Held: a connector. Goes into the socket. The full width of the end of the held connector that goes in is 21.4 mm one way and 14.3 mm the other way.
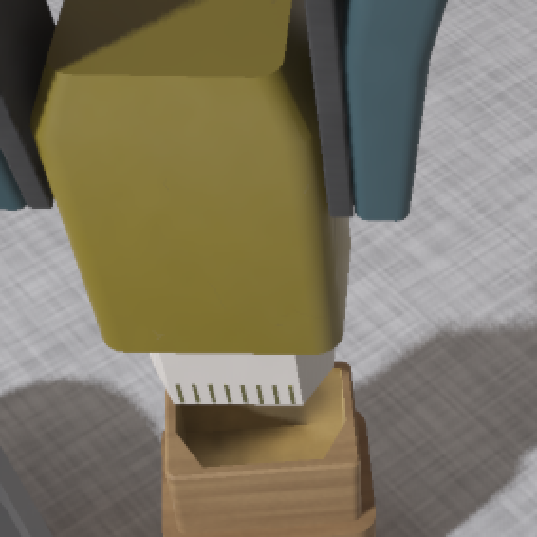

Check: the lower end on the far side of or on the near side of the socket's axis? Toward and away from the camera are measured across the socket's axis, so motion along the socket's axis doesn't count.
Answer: Near side

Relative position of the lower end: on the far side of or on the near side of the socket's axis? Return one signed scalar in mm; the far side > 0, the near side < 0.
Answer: -2.5

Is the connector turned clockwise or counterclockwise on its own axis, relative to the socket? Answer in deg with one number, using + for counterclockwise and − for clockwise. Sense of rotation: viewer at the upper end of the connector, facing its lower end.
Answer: -8

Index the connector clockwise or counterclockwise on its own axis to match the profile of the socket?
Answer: Counterclockwise
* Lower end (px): (245, 357)
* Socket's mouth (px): (261, 416)
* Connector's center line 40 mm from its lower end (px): (189, 94)
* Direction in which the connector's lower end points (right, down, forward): [-0.02, 0.57, 0.82]
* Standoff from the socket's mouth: 15.3 mm
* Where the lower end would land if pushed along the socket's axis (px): (254, 432)
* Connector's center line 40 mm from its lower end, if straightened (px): (213, 92)
